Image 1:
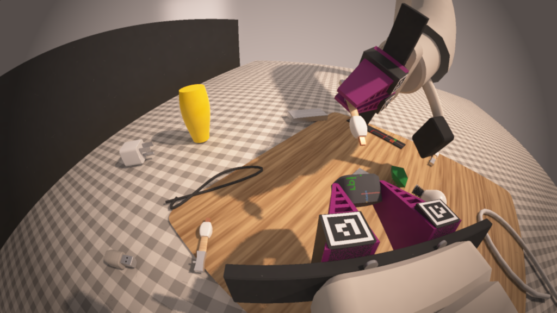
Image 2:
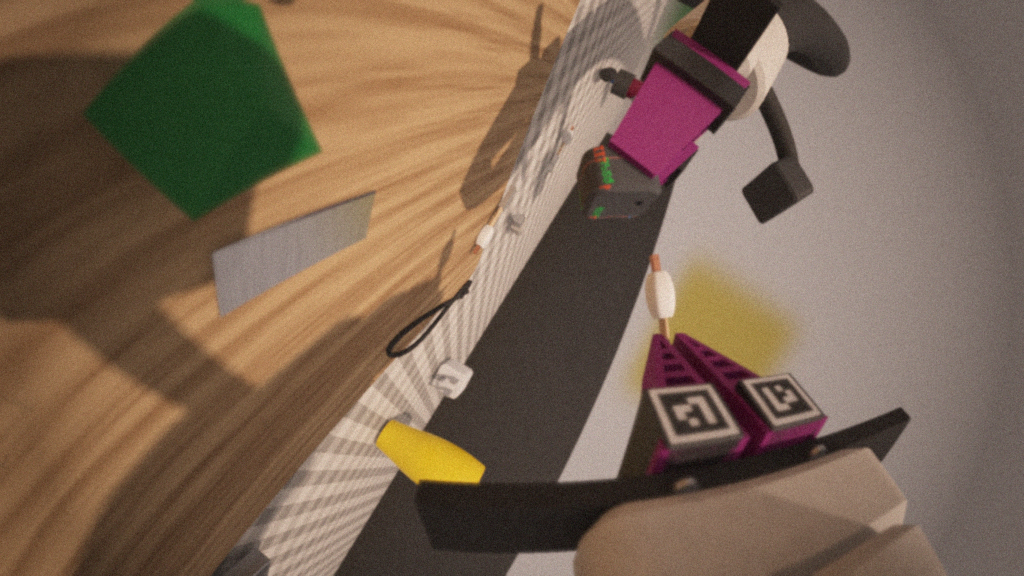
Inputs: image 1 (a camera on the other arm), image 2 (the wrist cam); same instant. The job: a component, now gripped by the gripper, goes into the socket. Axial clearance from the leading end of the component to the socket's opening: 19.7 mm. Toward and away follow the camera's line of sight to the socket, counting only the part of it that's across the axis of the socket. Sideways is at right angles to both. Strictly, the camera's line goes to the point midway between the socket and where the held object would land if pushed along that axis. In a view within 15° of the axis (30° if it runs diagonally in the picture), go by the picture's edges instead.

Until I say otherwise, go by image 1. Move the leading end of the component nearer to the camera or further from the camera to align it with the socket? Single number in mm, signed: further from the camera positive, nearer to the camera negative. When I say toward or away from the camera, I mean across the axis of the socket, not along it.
-3

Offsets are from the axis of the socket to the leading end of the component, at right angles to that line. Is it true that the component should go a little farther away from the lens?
No

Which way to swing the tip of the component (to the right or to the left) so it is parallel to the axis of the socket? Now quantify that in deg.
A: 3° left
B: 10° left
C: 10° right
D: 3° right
A

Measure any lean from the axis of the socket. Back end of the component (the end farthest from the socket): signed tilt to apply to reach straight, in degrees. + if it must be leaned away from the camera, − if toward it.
4°

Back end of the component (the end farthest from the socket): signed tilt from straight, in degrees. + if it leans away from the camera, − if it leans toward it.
-4°

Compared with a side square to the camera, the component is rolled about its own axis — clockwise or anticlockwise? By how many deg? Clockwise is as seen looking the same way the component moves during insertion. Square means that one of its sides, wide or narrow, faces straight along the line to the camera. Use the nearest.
Unclear from this view: somewhere between 7° clockwise and 75° anticlockwise. I'd look again from closer, or from another side.

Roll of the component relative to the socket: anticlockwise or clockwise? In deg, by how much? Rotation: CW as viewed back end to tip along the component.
Hard to tell from this view: probably between 6° clockwise and 26° anticlockwise. I'd look again from closer, or from another side.

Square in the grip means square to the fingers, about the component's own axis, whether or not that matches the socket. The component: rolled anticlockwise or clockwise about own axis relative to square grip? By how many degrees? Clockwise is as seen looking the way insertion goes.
Hard to tell from this view: somewhere between 7° clockwise and 25° anticlockwise. I'd look again from closer, or from another side.

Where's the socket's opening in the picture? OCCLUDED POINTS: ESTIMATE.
(359, 176)

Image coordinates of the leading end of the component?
(363, 145)

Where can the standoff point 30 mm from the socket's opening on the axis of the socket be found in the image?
(352, 130)

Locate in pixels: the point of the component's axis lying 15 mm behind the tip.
(357, 123)

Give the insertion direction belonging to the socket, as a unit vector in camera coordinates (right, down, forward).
[0.02, 0.93, -0.36]

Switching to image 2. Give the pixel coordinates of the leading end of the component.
(653, 255)

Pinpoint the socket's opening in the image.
(638, 204)

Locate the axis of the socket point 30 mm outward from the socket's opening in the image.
(652, 291)

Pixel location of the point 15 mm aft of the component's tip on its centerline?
(660, 303)

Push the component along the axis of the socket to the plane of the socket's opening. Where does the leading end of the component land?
(643, 196)

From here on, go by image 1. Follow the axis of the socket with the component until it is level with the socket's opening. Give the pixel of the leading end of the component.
(368, 176)
